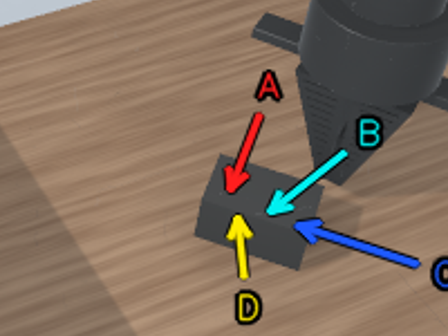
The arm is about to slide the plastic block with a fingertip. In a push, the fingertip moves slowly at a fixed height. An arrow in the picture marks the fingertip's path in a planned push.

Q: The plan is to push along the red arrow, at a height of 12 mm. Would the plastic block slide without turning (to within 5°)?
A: No
